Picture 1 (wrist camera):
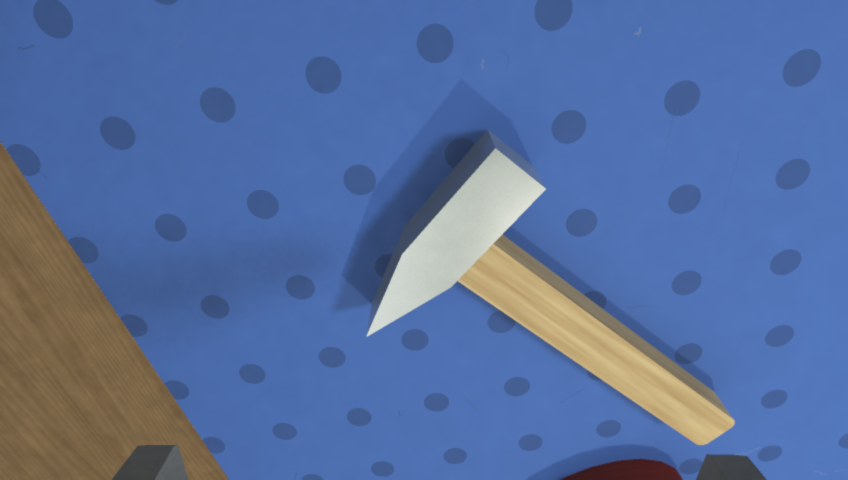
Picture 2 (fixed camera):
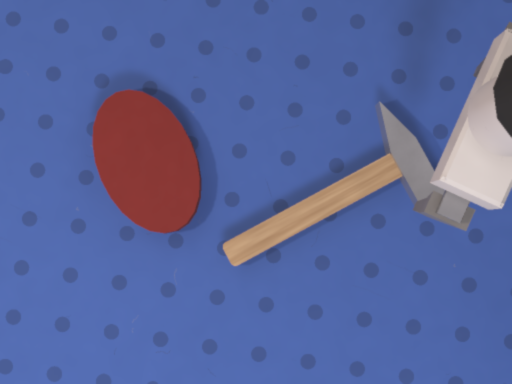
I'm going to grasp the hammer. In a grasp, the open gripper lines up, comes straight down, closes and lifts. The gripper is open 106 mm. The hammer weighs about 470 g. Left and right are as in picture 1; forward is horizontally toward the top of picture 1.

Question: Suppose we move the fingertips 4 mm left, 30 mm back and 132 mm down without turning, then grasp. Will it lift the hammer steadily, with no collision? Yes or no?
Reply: No

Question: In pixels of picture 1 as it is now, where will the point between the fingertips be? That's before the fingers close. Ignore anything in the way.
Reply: (424, 266)

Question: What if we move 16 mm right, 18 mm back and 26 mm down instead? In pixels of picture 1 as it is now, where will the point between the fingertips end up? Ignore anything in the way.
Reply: (498, 428)

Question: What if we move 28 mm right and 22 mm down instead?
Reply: (556, 389)

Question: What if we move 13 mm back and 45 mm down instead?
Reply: (437, 367)

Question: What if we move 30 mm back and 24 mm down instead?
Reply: (437, 464)
